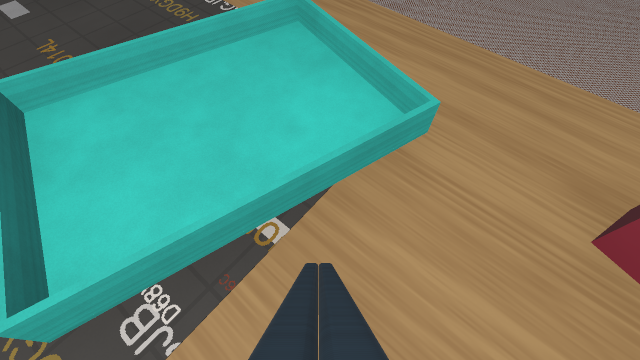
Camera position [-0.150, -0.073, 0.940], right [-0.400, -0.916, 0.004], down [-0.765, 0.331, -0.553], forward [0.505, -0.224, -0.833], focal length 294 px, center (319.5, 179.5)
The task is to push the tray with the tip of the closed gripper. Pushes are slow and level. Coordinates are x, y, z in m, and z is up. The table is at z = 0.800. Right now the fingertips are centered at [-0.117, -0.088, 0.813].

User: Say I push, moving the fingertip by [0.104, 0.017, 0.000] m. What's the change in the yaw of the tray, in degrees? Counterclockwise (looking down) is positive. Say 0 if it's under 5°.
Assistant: 0

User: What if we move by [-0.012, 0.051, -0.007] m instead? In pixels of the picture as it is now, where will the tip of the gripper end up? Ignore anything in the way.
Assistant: [212, 358]

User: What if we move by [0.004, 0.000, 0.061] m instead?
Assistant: [312, 192]
